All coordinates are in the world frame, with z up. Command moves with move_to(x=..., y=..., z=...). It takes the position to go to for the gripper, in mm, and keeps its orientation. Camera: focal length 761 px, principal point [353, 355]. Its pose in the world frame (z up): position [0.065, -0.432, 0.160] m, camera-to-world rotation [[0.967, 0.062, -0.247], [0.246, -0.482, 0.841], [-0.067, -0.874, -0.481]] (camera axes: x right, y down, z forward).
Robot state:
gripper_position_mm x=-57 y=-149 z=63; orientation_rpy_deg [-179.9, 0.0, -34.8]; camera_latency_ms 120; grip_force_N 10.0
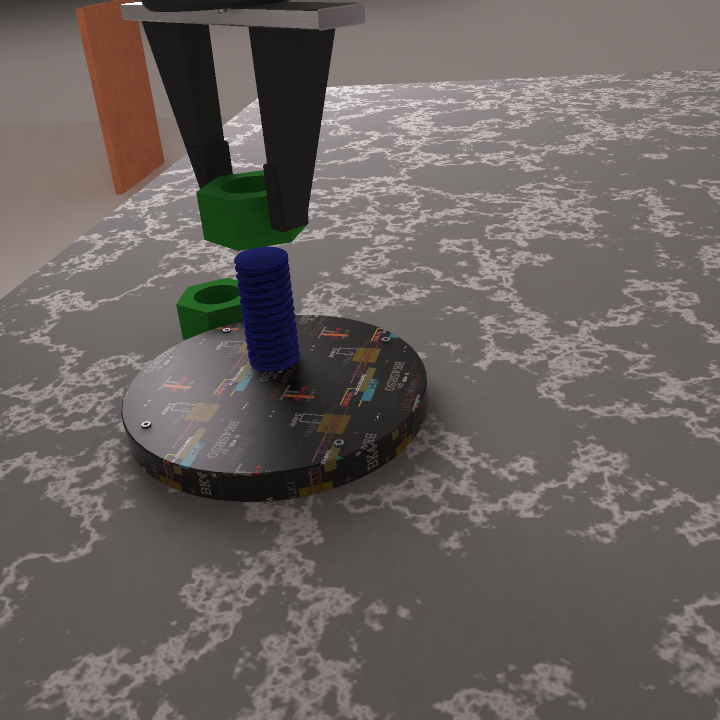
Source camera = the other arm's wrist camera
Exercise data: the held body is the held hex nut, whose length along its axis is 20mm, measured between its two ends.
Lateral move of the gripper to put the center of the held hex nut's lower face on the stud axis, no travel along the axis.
move_to(x=-57, y=-149, z=63)
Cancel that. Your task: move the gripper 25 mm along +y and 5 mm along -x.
move_to(x=-62, y=-124, z=63)
